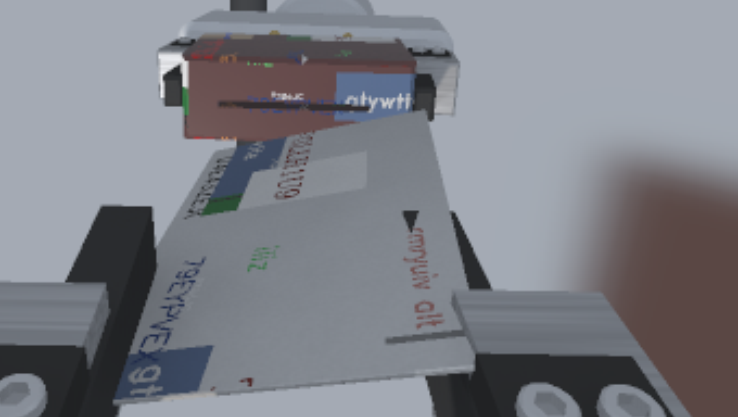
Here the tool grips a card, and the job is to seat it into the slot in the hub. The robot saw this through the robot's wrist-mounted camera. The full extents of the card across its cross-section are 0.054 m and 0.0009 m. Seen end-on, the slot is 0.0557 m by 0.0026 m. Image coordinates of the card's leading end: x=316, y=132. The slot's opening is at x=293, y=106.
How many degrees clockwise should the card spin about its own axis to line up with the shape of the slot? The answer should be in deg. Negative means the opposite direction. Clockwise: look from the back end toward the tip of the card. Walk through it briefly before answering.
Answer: Across its tip, its midline runs from x=220, y=151 to x=419, y=111
Matched to the slot, that would run from x=216, y=126 to x=421, y=139
So it's rolled about 16° counterclockwise
Answer: +16
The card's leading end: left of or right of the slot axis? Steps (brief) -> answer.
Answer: Tip at x=316, y=132, slot at x=293, y=106
Gap along the axis ≈ 69.9 mm
Pushed straight in, it lands at x=316, y=70
Its miss has a component of 22.4 px right
Scale that way ≈ 2.77 px/mm
Offset = 22.4 / 2.77 = 8.1 mm
Answer: right
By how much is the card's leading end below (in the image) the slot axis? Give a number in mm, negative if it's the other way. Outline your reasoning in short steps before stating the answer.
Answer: Tip at x=316, y=132, slot at x=293, y=106
Gap along the axis ≈ 69.9 mm
Pushed straight in, it lands at x=316, y=70
Its miss has a component of 35.9 px up in the image
Scale that way ≈ 2.68 px/mm
Offset = 35.9 / 2.68 = 13.4 mm
Answer: -13.4
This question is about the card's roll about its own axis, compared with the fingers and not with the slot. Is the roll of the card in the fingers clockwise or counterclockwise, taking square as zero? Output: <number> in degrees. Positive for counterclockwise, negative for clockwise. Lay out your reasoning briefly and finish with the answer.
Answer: Across its tip, its midline runs from x=220, y=151 to x=419, y=111
Square in the fingers, that would run from x=216, y=125 to x=421, y=139
So it's rolled about 16° counterclockwise
Answer: +16
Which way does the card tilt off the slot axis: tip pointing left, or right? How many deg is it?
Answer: 5° right
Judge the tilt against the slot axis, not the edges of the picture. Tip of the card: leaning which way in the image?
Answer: Right
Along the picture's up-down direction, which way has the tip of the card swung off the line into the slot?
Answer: Upward
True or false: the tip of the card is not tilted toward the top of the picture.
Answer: False
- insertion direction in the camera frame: [0.08, -0.30, 0.95]
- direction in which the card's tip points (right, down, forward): [0.16, -0.35, 0.92]
